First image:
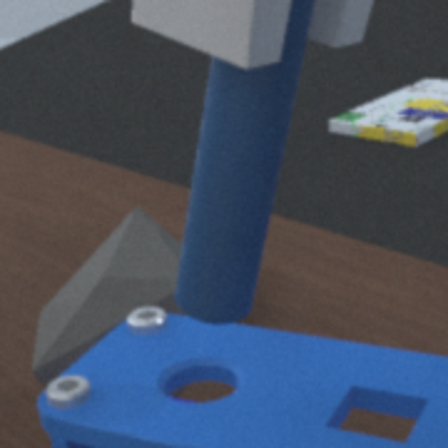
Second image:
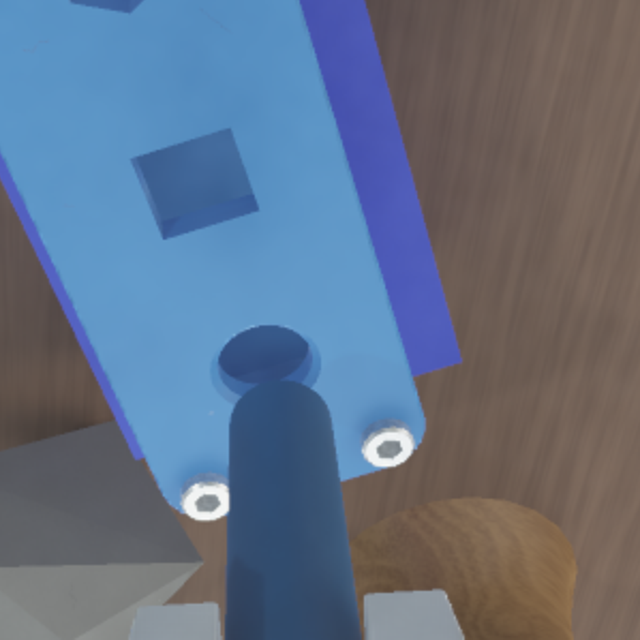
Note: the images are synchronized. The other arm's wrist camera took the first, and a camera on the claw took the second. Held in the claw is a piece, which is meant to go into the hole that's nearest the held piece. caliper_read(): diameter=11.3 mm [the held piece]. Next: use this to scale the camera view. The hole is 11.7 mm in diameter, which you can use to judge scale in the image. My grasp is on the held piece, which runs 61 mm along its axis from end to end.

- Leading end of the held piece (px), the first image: (212, 306)
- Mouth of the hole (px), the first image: (200, 379)
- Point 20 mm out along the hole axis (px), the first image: (188, 260)
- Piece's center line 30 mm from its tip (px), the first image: (247, 111)
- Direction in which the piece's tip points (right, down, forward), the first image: [-0.13, 0.85, 0.51]
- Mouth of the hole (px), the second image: (265, 368)
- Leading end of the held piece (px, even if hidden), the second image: (280, 421)
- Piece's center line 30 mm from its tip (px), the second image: (290, 596)
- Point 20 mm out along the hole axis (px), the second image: (287, 490)
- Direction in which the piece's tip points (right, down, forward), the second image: [-0.01, -0.27, 0.96]
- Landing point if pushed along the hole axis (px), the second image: (266, 342)
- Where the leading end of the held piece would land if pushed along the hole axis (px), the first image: (219, 387)

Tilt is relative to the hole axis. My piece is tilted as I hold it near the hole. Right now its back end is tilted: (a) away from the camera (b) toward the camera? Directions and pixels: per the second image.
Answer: b

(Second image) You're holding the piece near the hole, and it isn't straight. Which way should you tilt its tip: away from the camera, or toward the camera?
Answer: toward

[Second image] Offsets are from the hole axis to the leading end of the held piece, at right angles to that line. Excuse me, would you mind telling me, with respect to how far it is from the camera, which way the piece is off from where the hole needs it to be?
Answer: Too near the camera

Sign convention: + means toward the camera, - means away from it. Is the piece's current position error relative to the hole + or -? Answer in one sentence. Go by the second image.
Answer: The error is +.

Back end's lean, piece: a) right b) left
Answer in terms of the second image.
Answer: b

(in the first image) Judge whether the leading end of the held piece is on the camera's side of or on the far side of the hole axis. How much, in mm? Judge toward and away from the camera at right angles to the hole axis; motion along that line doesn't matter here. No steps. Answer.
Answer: Camera's side, 3 mm

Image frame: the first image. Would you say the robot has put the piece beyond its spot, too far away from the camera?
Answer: No
